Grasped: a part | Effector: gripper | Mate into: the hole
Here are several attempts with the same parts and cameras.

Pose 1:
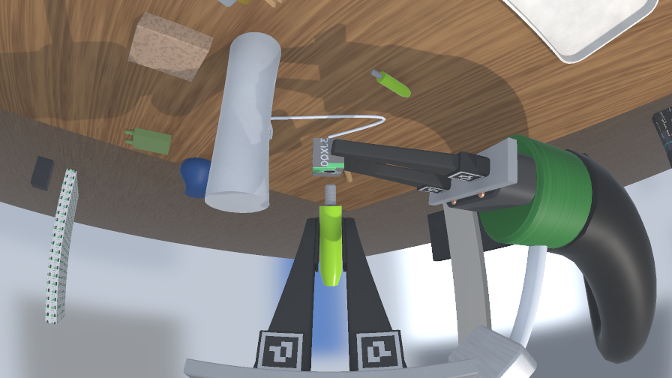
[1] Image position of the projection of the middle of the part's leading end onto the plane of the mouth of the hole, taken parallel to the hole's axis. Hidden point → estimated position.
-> [330, 168]

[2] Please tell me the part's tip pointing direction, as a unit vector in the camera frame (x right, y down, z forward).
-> [0.00, -1.00, 0.05]

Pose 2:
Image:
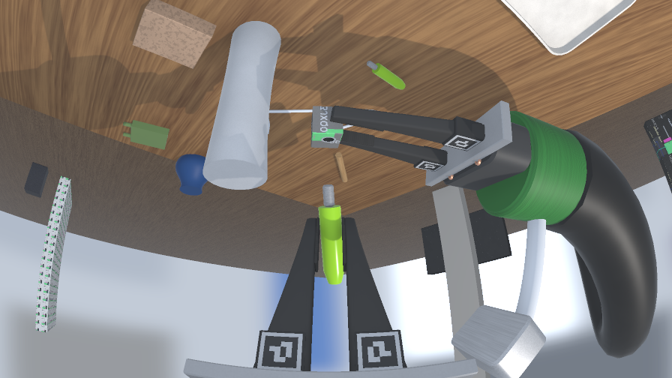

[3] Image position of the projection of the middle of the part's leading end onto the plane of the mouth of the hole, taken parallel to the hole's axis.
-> [327, 134]

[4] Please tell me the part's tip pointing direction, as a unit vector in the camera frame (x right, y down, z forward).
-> [-0.07, -0.99, -0.07]

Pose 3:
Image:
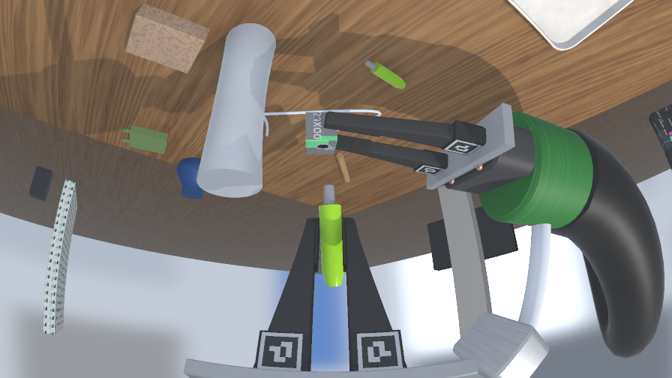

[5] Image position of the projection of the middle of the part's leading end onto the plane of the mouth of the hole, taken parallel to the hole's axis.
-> [327, 146]

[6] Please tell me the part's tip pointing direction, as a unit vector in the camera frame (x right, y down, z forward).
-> [-0.05, -0.98, 0.17]

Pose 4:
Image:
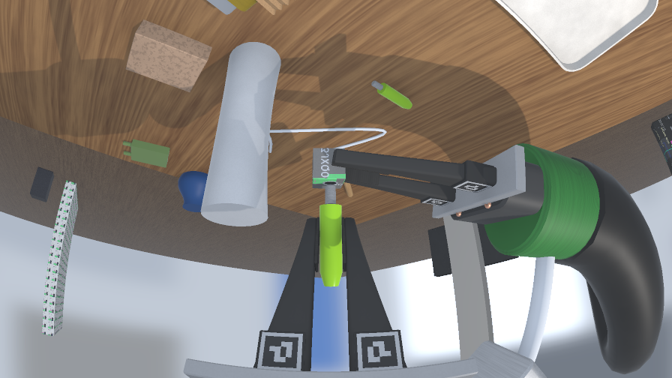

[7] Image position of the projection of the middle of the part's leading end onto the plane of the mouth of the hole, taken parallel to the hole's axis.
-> [330, 183]

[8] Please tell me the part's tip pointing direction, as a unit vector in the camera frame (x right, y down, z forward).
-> [-0.01, -0.98, 0.21]

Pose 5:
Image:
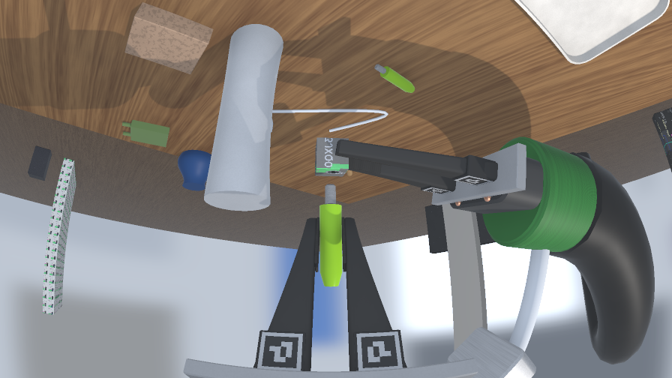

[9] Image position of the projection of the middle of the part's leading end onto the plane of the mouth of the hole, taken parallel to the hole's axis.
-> [330, 171]

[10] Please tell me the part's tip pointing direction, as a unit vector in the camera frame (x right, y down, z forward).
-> [-0.01, -0.98, 0.21]

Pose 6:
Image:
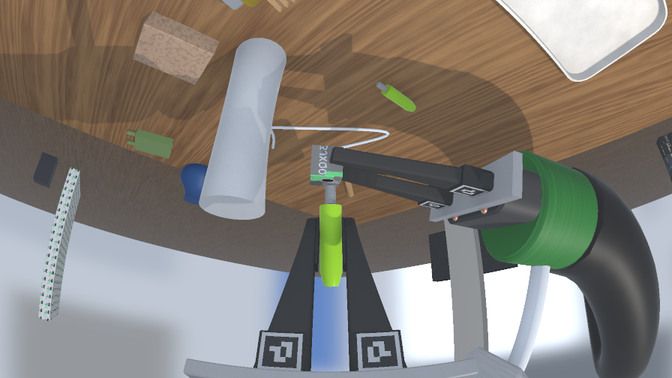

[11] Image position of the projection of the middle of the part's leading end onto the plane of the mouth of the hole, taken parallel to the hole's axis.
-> [330, 180]

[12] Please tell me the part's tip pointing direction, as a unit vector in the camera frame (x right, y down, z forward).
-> [-0.01, -0.98, 0.21]

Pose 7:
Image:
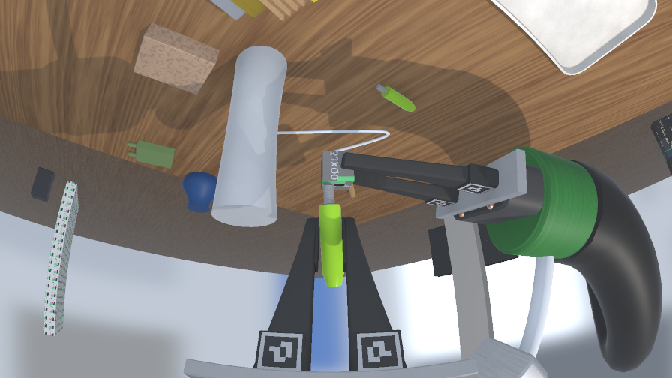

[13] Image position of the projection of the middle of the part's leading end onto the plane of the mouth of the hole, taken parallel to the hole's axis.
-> [328, 182]

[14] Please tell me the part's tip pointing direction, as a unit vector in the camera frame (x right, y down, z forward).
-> [-0.06, -0.98, 0.18]
